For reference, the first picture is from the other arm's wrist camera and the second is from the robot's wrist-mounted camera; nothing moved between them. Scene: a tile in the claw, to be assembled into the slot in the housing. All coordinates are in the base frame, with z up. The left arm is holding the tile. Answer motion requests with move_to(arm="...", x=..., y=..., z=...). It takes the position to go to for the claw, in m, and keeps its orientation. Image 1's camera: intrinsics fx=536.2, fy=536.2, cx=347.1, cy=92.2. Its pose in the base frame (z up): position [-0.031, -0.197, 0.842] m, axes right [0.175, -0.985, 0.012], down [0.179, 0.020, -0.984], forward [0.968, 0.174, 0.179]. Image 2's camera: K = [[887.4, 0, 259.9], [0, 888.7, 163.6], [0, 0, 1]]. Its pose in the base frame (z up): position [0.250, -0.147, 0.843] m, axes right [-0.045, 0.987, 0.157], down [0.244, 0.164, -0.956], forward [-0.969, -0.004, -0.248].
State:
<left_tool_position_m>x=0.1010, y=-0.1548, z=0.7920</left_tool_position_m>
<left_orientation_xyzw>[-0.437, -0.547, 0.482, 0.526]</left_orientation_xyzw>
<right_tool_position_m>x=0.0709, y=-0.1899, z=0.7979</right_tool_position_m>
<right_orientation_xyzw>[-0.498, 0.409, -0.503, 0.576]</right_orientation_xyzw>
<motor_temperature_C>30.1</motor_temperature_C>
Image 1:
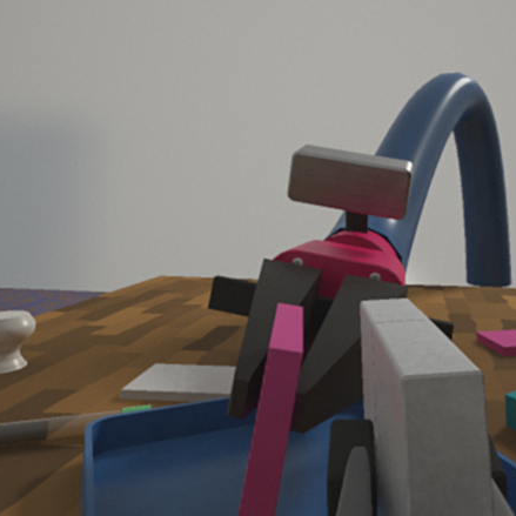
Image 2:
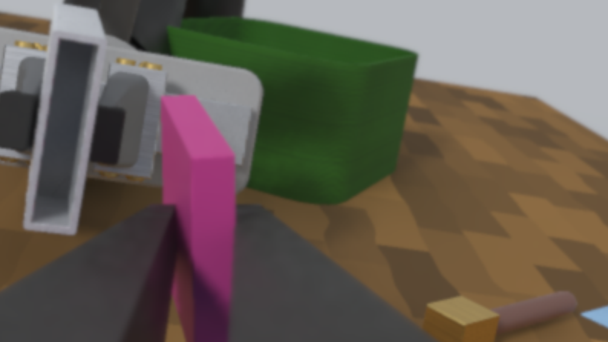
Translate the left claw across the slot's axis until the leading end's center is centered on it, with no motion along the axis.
move_to(arm="left", x=0.1071, y=-0.1776, z=0.7994)
